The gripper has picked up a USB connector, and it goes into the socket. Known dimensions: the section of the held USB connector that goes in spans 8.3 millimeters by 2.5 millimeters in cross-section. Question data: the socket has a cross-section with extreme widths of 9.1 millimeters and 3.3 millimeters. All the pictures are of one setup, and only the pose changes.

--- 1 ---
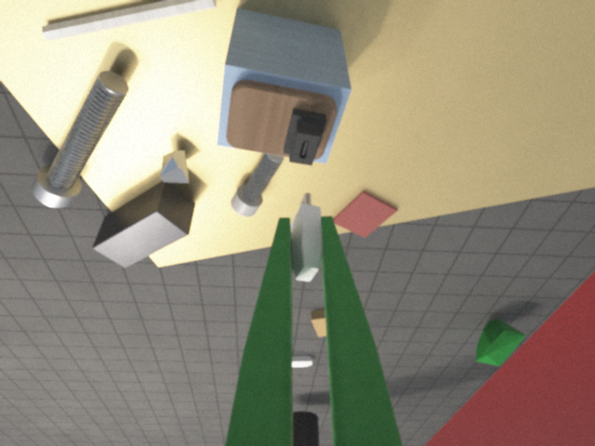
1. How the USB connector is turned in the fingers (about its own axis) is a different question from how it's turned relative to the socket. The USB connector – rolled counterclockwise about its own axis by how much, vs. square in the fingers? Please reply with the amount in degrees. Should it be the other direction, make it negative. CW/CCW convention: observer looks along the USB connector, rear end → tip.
-19.0

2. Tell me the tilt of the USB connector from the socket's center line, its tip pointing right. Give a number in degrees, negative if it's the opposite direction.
0.4

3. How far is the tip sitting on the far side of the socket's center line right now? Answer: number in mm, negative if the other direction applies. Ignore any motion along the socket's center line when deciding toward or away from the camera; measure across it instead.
1.2

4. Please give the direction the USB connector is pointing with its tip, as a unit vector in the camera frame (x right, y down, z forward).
[-0.01, -0.83, 0.56]

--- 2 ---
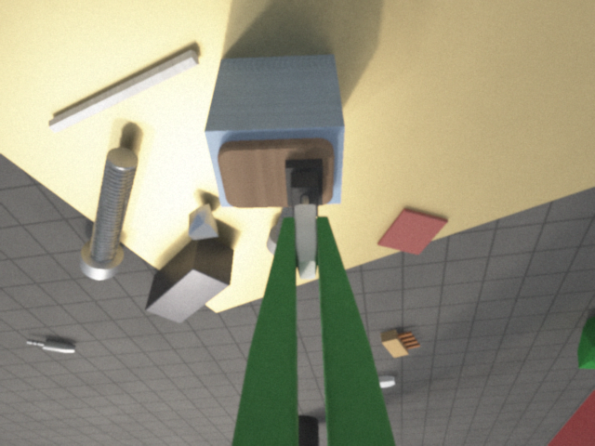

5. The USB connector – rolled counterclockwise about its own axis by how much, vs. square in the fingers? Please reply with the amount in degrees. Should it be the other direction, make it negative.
0.0

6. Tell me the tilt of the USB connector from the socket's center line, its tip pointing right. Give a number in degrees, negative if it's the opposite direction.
0.0

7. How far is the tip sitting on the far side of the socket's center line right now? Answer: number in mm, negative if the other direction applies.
0.0

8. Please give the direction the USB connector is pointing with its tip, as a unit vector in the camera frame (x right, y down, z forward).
[-0.01, -0.73, 0.68]

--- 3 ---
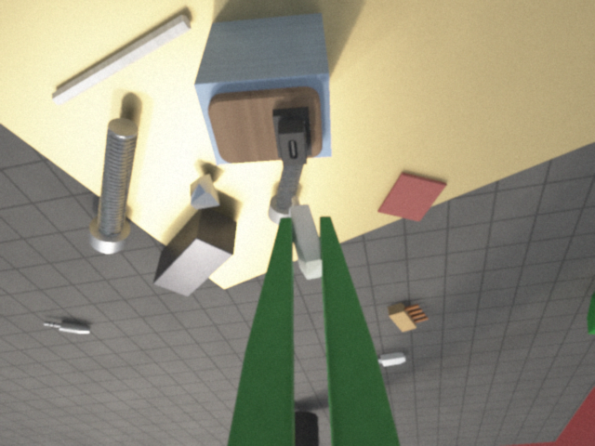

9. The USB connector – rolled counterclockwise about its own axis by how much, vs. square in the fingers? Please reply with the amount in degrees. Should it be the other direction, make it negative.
0.0

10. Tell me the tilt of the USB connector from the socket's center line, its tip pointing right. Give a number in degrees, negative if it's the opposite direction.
-10.6

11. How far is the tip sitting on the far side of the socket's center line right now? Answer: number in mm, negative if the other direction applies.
10.1

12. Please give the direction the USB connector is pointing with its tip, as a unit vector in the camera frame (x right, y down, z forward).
[-0.20, -0.72, 0.66]

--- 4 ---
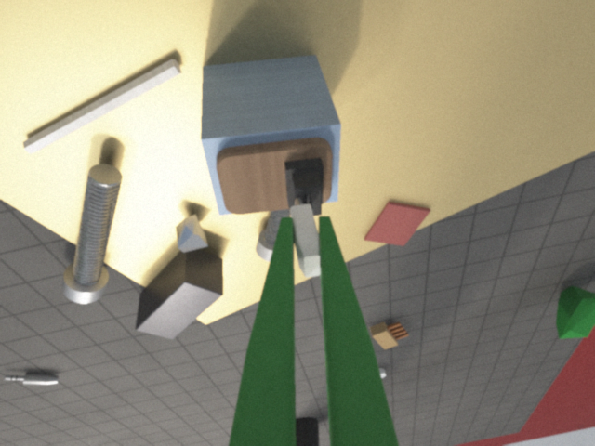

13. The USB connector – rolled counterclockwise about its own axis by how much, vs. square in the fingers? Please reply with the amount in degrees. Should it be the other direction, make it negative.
0.7

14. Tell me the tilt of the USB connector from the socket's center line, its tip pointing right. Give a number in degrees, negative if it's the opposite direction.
-1.1

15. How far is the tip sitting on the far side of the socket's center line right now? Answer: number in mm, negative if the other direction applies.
0.4

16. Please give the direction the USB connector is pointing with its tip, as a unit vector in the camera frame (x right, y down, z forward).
[-0.14, -0.65, 0.75]

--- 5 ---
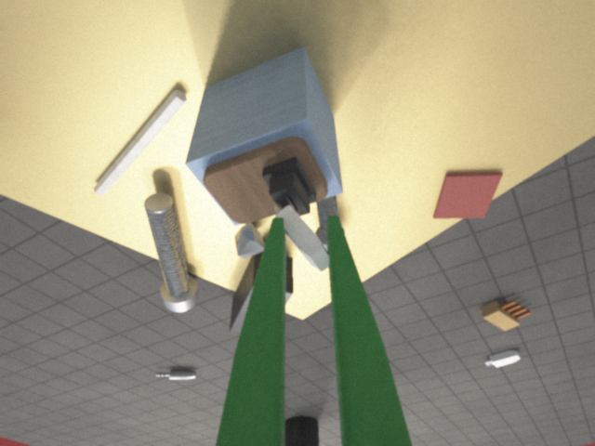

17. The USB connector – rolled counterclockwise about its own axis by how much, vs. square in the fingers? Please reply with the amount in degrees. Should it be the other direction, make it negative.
24.3

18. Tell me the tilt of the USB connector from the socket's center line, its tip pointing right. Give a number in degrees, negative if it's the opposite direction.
-27.0

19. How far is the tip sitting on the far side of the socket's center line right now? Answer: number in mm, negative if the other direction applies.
2.5

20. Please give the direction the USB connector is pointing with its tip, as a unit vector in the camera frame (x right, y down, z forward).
[-0.47, -0.53, 0.70]

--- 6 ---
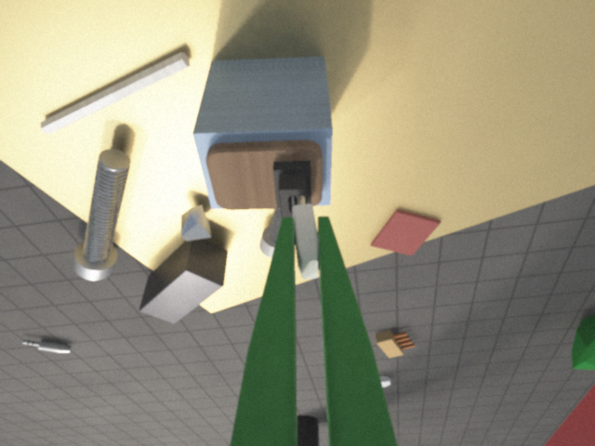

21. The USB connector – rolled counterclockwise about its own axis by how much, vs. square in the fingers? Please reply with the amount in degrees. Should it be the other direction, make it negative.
0.0

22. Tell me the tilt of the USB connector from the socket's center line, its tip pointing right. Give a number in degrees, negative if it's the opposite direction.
-4.3

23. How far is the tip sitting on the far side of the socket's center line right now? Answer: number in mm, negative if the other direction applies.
-0.8

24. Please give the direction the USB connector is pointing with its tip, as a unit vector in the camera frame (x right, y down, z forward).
[-0.09, -0.73, 0.68]

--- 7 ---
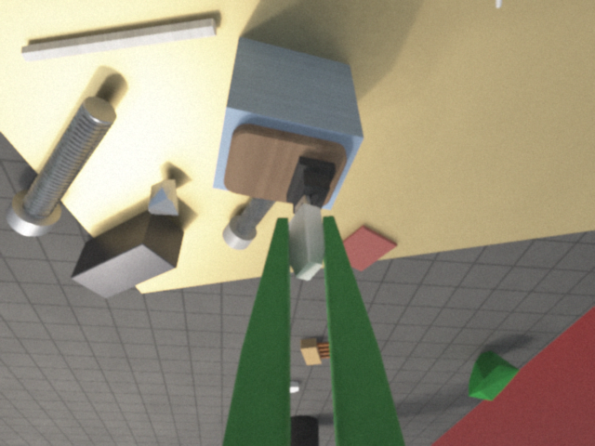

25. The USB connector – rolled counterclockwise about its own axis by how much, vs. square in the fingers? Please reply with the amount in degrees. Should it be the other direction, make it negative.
-29.0

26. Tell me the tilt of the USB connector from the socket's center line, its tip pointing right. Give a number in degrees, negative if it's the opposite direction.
-3.1

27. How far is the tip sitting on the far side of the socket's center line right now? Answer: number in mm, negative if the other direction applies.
-0.5

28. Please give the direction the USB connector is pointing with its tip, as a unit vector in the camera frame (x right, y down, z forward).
[-0.07, -0.75, 0.65]

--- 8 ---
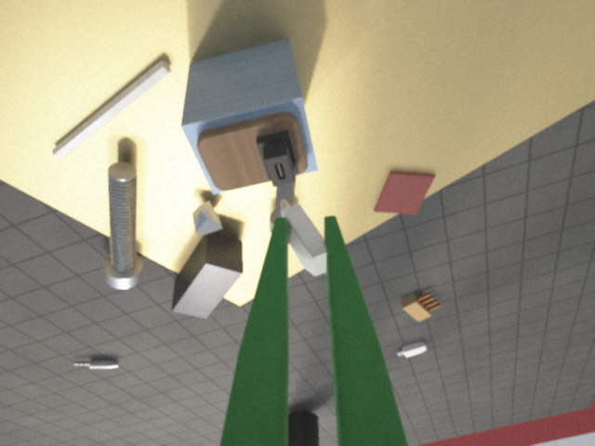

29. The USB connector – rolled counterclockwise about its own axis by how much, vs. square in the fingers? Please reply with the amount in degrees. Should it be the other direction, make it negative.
0.8

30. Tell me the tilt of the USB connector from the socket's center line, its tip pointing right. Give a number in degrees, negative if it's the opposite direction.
-18.1

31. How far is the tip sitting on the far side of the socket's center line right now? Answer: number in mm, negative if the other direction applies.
-2.2

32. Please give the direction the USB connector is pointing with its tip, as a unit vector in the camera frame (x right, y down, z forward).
[-0.41, -0.62, 0.67]
